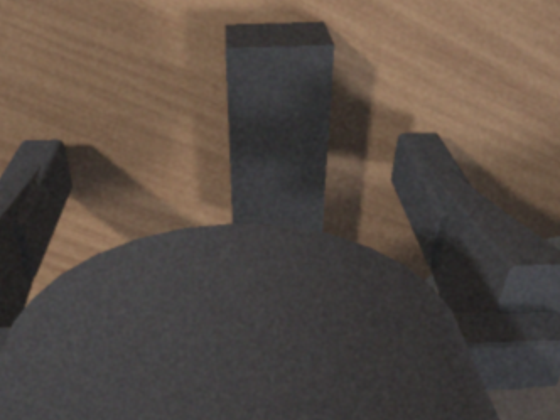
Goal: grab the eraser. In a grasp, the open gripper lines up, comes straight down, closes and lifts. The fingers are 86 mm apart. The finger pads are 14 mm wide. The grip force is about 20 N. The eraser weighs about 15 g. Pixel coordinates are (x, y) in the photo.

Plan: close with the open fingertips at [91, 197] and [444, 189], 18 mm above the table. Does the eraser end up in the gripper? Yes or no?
No
